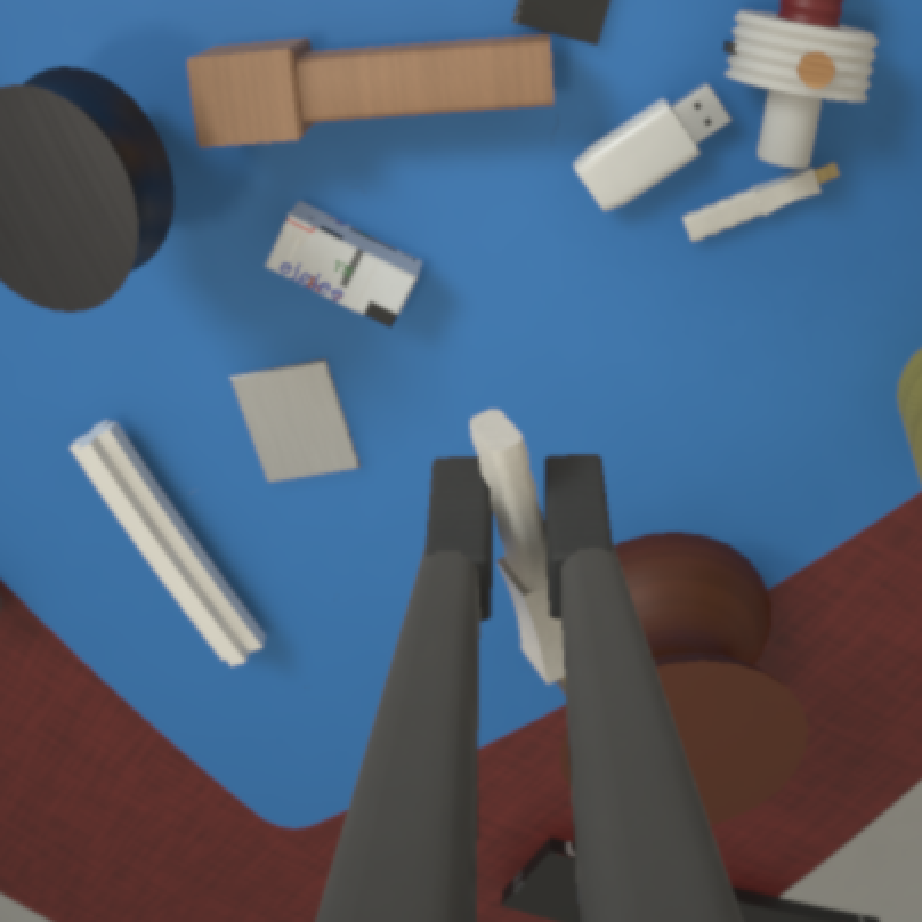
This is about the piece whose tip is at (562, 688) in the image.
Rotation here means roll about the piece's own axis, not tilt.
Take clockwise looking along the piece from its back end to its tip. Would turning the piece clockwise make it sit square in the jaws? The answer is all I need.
yes

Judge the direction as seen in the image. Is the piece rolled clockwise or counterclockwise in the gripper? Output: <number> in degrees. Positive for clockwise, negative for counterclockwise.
-26

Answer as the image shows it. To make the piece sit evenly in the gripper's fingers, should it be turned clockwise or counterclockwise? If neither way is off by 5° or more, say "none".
clockwise

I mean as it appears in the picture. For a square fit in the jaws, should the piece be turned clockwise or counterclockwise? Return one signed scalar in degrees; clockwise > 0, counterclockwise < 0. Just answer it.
26
